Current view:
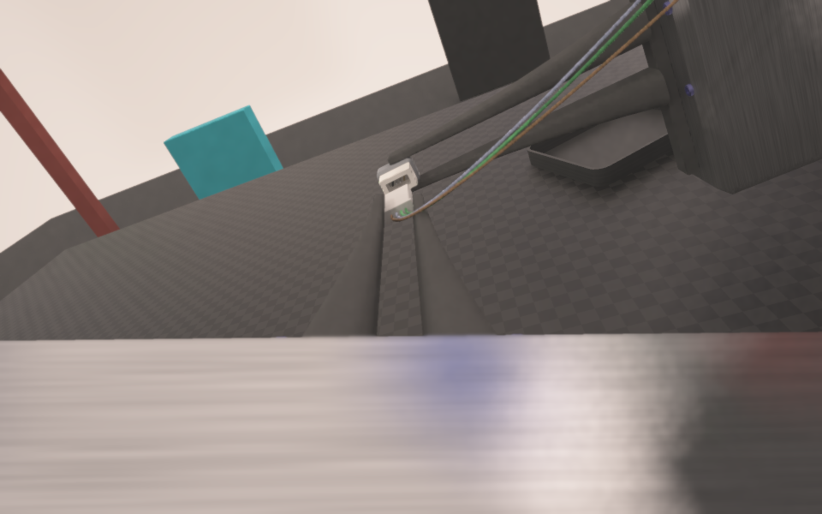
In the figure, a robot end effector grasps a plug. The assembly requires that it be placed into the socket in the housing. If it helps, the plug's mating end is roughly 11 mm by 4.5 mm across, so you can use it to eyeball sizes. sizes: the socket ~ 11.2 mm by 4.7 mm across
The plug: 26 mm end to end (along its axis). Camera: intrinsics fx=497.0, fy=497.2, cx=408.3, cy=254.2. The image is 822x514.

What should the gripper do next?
It's lined up and straight, so guide it straight in.

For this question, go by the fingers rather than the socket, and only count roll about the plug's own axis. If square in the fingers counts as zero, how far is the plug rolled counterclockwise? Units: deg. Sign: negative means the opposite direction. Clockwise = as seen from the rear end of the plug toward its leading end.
27

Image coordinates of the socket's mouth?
x=398, y=183

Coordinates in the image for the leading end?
x=398, y=193

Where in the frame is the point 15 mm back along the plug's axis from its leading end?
x=398, y=203

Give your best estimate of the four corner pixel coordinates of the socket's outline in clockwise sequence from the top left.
x=385, y=184, x=407, y=173, x=411, y=182, x=389, y=193

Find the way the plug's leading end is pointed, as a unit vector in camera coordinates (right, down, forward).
[-0.02, -0.38, 0.92]

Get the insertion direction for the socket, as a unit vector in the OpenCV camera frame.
[-0.02, -0.39, 0.92]

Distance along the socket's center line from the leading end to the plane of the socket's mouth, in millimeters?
Can't tell exactly when looking along the axis: about 4 to 28 mm. A side view would settle it.

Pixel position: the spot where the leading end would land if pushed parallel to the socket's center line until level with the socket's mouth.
x=398, y=183

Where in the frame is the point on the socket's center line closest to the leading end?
x=398, y=193
